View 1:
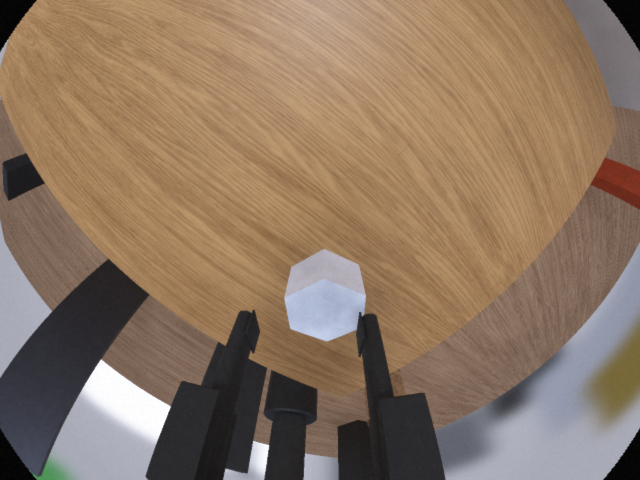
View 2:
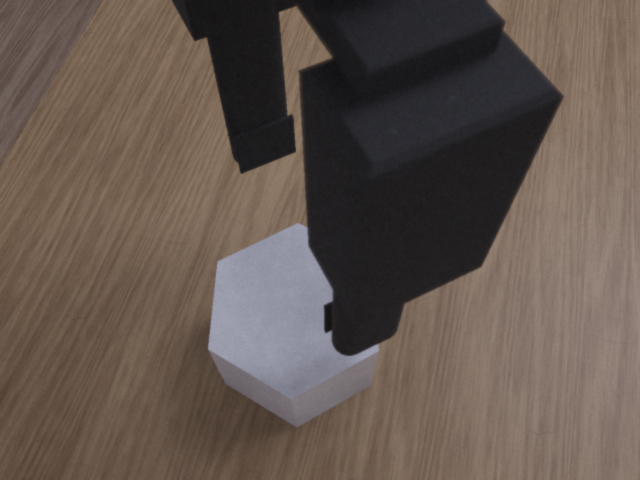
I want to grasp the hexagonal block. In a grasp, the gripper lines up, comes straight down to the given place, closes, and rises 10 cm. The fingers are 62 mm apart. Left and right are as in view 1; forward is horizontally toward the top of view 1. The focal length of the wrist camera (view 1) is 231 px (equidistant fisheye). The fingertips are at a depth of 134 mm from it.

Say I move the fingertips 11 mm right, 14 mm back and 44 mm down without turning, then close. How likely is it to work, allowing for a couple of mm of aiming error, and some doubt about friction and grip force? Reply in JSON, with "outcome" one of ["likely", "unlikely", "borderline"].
{"outcome": "likely"}

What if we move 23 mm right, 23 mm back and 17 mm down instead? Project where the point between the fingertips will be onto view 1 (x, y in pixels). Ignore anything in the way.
(340, 327)

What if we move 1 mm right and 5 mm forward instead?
(307, 317)
